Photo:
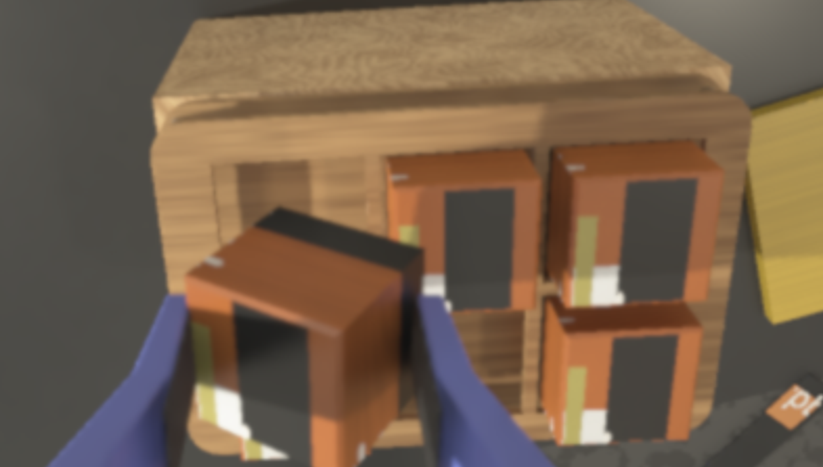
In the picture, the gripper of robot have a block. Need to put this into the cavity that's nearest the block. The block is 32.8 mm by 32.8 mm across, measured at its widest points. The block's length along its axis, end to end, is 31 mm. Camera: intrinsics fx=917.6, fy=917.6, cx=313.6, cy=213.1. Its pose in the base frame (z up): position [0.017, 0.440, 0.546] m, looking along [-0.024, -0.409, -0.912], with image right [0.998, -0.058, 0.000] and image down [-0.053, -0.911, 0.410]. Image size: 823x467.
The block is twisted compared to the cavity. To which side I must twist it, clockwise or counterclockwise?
Counterclockwise

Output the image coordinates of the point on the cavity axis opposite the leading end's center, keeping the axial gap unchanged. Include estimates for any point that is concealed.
(288, 316)

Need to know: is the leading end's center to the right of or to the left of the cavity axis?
right

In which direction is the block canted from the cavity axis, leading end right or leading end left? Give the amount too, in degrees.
right, 32.8°

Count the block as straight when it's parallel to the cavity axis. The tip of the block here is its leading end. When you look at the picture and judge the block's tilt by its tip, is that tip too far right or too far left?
The tip is too far right.

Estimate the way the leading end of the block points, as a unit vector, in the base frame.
[0.54, 0.05, -0.84]

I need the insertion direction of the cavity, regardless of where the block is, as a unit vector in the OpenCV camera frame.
[0.00, -0.41, 0.91]

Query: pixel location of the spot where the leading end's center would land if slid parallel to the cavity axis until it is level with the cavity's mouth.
(345, 211)

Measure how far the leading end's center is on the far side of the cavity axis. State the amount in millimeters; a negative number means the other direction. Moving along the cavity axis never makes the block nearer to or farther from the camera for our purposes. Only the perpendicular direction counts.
-5

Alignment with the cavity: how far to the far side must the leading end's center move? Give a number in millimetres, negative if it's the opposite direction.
5

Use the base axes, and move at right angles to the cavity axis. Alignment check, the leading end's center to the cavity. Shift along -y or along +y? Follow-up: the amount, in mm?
-y, 4 mm

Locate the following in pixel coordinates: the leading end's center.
(351, 294)

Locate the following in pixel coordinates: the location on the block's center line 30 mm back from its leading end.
(265, 376)

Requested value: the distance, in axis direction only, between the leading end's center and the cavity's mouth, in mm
41 mm

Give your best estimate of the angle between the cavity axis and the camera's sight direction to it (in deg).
25.3°

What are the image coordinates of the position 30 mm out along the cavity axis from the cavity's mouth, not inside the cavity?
(290, 289)

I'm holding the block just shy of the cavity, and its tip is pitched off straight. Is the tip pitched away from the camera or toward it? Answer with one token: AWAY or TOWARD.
TOWARD

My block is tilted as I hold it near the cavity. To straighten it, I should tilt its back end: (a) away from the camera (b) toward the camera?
b

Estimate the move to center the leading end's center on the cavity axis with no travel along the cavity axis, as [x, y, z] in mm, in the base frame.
[-13.0, -4.4, 0.0]
